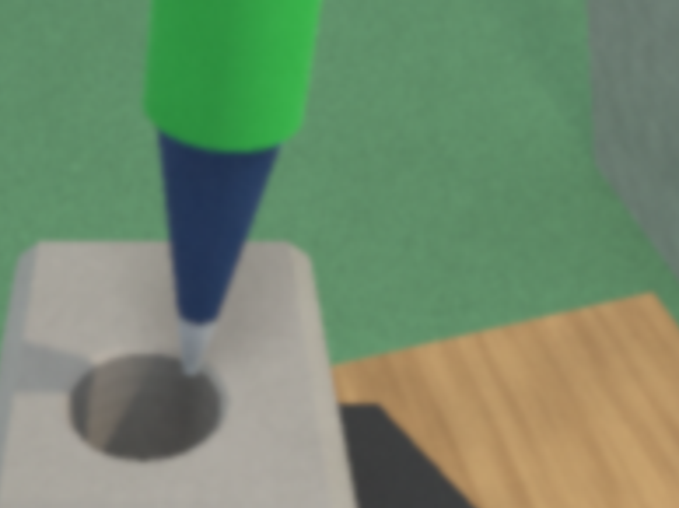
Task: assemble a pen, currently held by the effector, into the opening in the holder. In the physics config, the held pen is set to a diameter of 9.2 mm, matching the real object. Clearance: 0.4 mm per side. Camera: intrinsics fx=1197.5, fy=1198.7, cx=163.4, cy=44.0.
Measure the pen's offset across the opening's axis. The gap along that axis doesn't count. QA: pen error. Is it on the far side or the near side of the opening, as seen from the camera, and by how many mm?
Far side, 1.0 mm

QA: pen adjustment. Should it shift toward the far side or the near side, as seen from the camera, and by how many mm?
Near side, 1.0 mm

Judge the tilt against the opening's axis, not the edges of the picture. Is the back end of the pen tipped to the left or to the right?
right

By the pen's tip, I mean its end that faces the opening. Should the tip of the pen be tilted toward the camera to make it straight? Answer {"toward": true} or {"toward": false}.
{"toward": true}

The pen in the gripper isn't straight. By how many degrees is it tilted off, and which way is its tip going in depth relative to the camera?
2°, tip away from the camera

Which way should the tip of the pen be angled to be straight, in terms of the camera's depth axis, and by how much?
Toward the camera, 2°

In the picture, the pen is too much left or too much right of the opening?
Too much right
